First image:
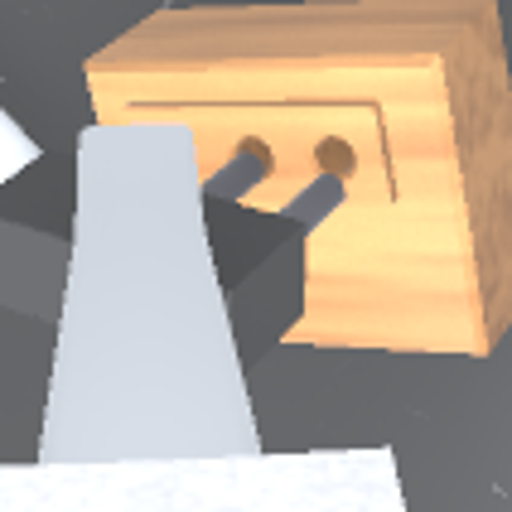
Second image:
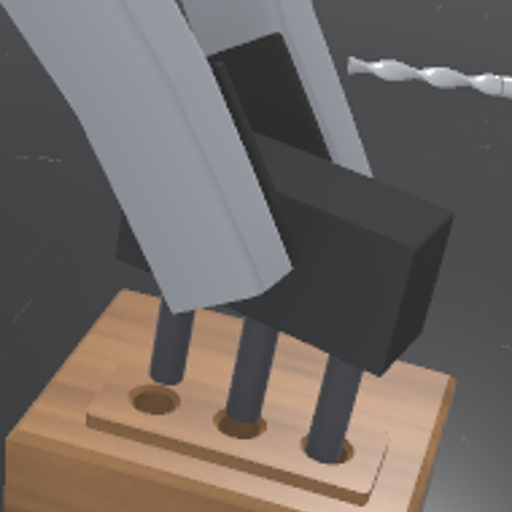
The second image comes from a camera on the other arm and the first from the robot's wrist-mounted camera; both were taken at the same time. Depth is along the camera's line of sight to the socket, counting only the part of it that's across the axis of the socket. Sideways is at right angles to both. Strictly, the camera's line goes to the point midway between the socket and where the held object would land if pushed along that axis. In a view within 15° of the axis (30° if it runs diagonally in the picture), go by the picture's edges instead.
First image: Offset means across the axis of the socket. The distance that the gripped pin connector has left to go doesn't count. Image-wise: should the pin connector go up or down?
Up
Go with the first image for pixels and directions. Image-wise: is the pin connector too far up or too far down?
Too far down
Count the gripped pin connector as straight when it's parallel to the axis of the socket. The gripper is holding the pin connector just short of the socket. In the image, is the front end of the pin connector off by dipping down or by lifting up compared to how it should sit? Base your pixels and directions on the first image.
down
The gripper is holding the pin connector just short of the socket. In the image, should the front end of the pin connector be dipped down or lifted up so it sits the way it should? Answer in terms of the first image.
up
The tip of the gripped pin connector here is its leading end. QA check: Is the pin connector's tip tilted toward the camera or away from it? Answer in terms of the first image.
The tip is tilted 3° toward the camera.
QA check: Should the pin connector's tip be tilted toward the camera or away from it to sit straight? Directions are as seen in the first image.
The tip should be tilted 3° away from the camera.
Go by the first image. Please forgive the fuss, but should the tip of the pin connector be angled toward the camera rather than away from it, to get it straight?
No
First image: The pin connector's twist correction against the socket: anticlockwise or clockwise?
The twist correction is anticlockwise.
